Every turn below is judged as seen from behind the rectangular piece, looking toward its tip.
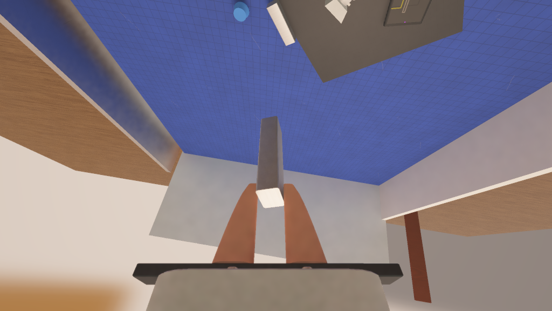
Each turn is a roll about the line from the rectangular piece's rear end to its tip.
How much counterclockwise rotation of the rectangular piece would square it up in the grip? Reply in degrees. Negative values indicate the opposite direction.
-14
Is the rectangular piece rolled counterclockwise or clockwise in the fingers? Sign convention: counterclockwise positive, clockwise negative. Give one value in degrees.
14
